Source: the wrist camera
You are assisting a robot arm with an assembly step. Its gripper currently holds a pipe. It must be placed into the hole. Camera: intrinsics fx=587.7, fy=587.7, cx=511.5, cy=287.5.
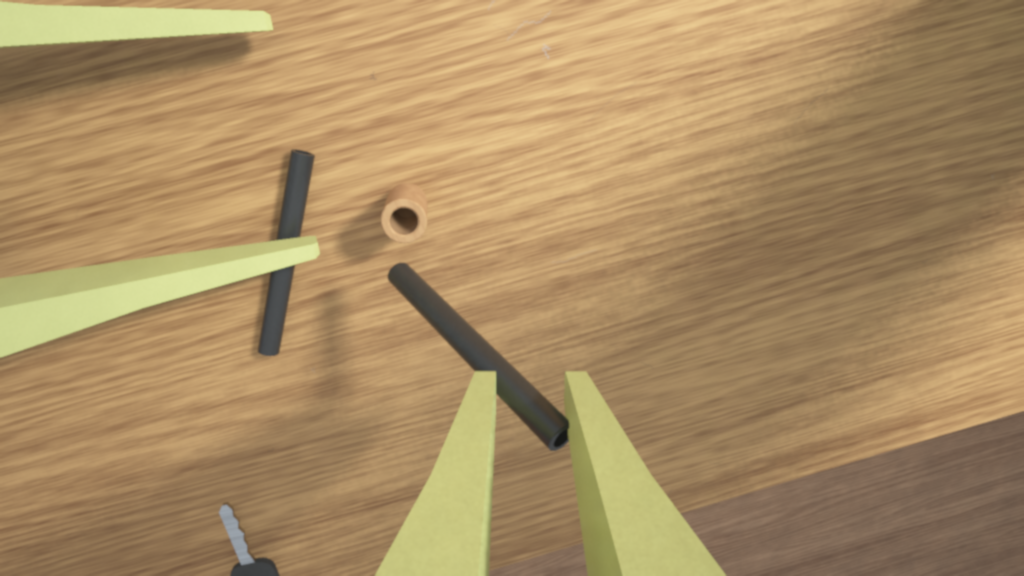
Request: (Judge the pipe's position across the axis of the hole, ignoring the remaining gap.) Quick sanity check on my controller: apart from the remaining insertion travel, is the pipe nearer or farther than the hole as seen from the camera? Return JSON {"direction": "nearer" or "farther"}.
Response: {"direction": "farther"}
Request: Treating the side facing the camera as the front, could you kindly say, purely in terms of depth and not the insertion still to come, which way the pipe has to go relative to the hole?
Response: Toward the front
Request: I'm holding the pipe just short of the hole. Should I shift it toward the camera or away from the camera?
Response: I should shift it toward the camera.
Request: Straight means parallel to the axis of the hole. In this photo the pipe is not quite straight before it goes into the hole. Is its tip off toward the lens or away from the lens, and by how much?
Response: Toward the lens, 10°
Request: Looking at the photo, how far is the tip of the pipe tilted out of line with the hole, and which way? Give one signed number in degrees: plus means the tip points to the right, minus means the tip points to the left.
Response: -33°
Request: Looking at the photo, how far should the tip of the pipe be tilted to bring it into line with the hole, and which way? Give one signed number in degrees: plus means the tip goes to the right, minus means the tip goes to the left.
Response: 33°
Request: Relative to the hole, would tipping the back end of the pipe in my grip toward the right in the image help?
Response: No
